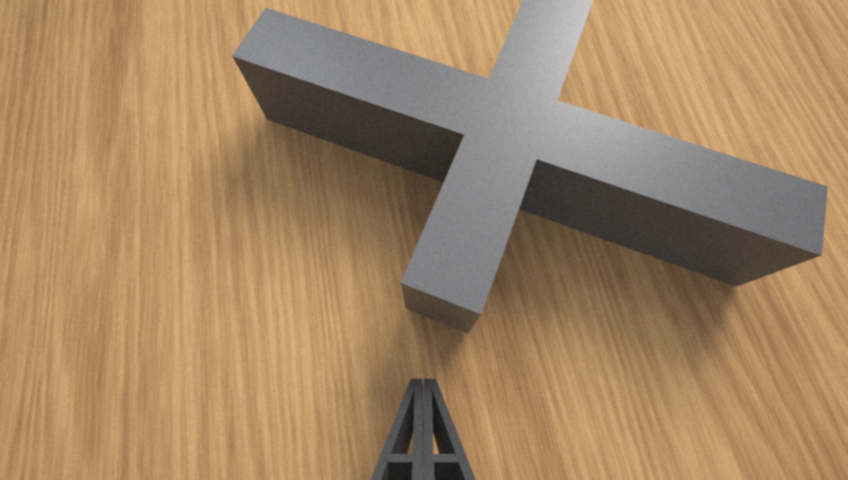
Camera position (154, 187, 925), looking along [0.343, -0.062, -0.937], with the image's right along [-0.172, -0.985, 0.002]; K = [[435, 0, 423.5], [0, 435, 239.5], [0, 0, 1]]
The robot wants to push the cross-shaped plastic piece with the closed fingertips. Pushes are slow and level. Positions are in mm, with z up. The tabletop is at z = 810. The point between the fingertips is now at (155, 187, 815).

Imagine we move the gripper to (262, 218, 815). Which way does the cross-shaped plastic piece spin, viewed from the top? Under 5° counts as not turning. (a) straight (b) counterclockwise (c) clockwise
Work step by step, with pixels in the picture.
The push goes from (423, 397) to (269, 63).
In the picture, it goes mostly up.
The center of mass is at (502, 147). Projected to the push's height, it's at (497, 164).
The push's line passes left of the center of mass.
Pushing up, left of the center of mass, turns it clockwise.
Answer: c
